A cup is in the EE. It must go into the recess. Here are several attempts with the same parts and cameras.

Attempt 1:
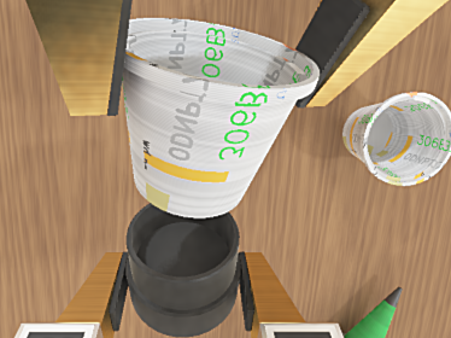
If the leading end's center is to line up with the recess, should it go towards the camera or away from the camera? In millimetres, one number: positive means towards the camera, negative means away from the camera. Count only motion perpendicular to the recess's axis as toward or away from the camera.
-4.1
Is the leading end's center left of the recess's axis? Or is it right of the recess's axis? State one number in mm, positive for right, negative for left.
1.6
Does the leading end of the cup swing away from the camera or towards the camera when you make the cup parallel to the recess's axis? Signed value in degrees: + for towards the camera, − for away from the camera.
-2.9
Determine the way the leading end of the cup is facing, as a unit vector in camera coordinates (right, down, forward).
[-0.16, 0.81, 0.56]

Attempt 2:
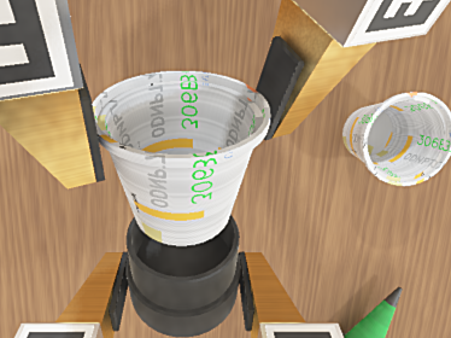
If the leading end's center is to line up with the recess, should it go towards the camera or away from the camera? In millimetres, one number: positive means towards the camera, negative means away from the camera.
0.0
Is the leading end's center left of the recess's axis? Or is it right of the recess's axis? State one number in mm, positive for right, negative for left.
0.0
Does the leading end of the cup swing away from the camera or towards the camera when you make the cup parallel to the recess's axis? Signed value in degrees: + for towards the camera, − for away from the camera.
0.0
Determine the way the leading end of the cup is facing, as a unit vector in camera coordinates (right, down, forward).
[-0.01, 0.79, 0.61]

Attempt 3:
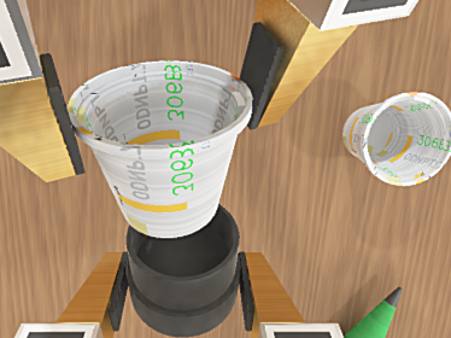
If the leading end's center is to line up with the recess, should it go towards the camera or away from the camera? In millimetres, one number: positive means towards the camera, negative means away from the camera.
0.9
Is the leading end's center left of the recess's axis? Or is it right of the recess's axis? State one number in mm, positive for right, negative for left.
-3.0
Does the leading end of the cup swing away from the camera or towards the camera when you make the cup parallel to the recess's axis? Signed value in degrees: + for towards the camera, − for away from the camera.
1.1
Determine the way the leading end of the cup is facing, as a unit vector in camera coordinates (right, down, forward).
[0.01, 0.78, 0.63]

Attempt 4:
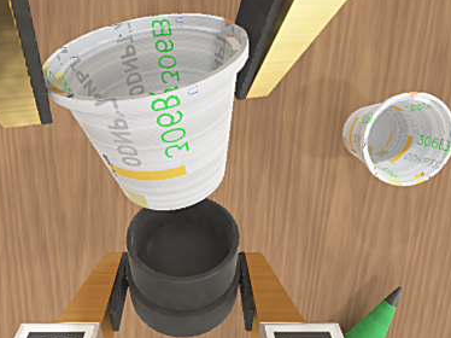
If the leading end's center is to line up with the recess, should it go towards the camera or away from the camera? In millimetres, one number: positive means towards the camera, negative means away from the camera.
-0.1
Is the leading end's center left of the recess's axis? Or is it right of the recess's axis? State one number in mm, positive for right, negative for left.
-2.1
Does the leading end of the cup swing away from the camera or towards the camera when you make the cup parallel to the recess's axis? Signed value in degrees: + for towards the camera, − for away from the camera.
2.6
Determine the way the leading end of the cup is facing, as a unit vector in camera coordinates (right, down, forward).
[0.13, 0.75, 0.65]

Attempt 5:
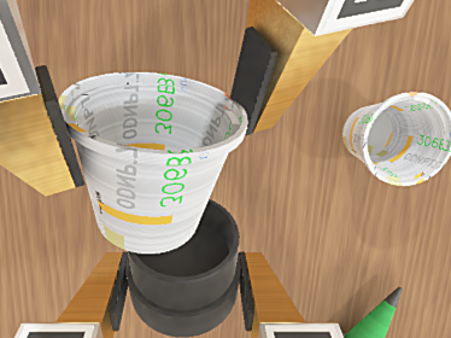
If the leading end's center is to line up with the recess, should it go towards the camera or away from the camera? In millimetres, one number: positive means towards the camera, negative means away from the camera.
-2.9
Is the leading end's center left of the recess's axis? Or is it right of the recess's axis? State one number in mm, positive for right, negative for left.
-8.2
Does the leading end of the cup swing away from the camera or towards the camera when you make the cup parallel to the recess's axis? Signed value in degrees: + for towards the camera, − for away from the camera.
-3.2
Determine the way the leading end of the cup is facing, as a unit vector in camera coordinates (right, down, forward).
[-0.13, 0.82, 0.55]
